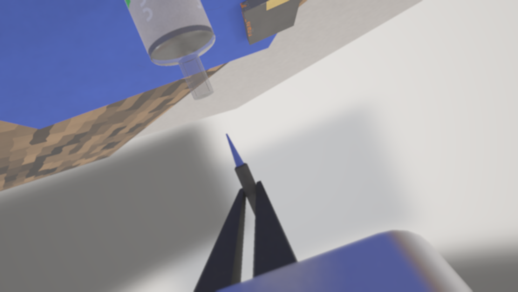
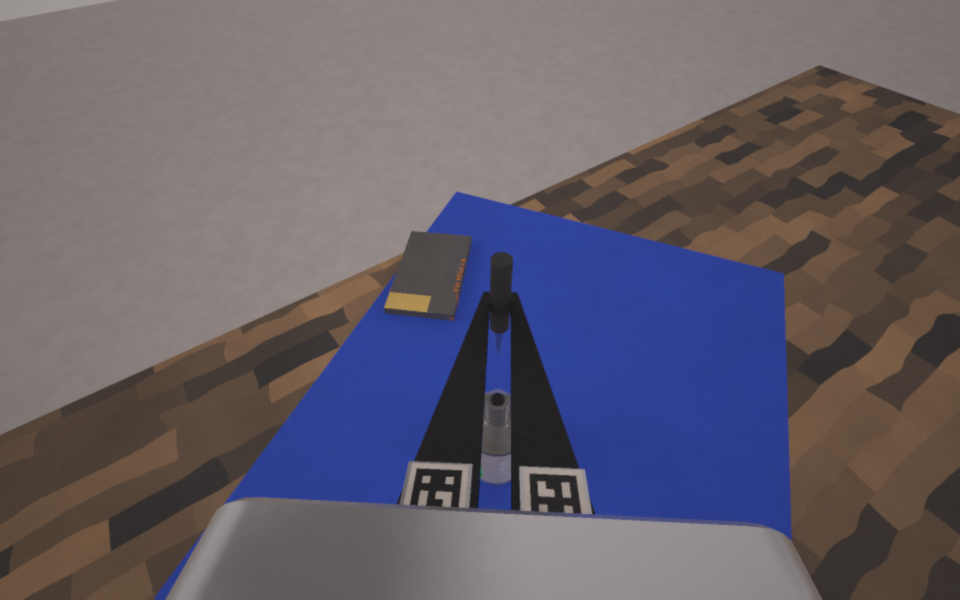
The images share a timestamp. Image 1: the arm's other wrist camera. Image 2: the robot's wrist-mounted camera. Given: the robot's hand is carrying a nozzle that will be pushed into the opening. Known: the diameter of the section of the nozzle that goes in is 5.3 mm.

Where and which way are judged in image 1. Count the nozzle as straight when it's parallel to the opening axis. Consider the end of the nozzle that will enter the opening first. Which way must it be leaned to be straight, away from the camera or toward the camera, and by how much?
Away from the camera, 3.2°
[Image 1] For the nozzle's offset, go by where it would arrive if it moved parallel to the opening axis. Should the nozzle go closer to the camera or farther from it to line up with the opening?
Closer
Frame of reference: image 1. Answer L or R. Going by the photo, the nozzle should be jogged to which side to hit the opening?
L
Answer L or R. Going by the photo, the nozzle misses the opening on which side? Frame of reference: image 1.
R
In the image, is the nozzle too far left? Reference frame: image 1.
No
